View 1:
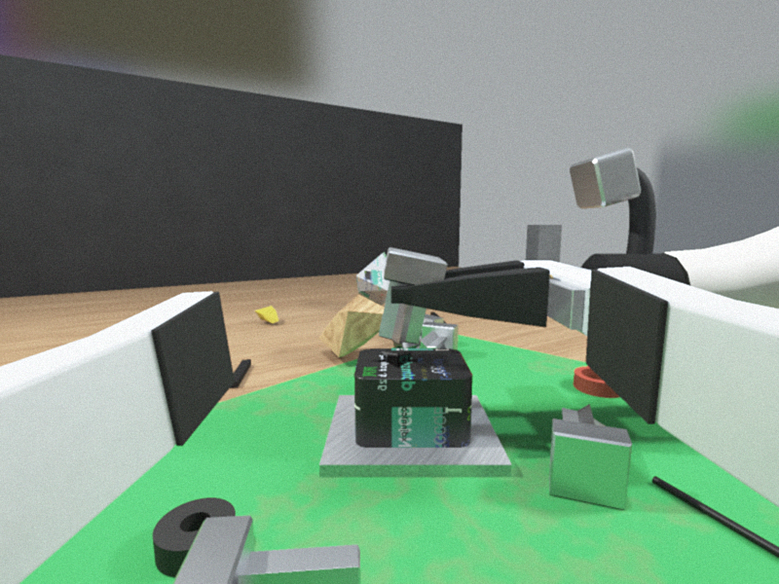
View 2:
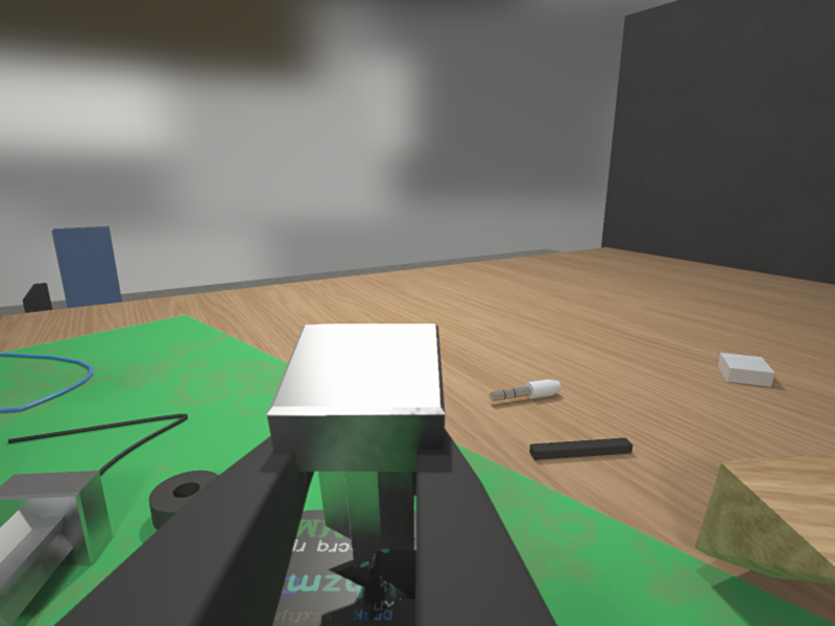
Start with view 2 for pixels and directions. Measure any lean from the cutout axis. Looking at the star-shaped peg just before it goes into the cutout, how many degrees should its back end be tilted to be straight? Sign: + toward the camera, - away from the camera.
-12°
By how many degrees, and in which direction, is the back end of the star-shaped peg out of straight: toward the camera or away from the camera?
12°, toward the camera
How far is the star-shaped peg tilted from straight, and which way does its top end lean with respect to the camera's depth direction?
12 degrees, top end toward the camera
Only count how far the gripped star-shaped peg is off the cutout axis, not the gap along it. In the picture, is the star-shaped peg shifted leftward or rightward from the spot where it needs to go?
It's shifted leftward.
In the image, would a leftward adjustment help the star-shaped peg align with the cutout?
No
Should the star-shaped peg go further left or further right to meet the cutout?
right
